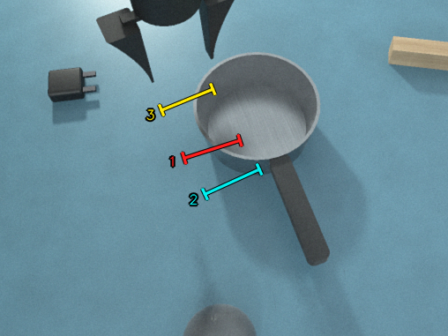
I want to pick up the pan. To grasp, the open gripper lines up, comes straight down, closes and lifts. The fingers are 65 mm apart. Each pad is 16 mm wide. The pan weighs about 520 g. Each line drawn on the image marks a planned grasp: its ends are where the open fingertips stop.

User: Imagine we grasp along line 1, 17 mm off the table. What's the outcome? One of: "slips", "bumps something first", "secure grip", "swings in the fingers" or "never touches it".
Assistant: swings in the fingers
